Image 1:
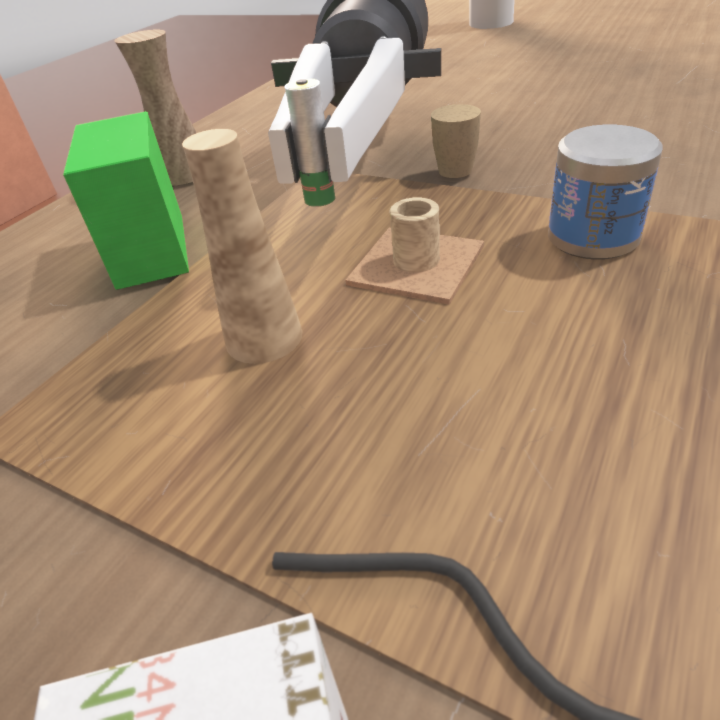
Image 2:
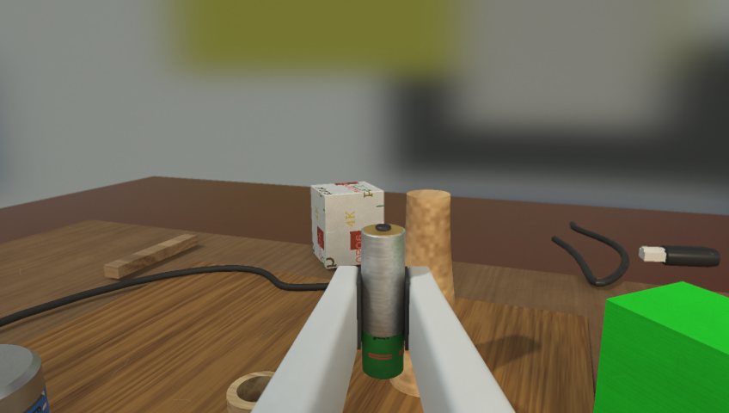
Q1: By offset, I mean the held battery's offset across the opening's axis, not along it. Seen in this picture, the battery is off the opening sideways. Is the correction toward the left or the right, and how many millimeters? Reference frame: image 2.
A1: Toward the left, 42.5 mm
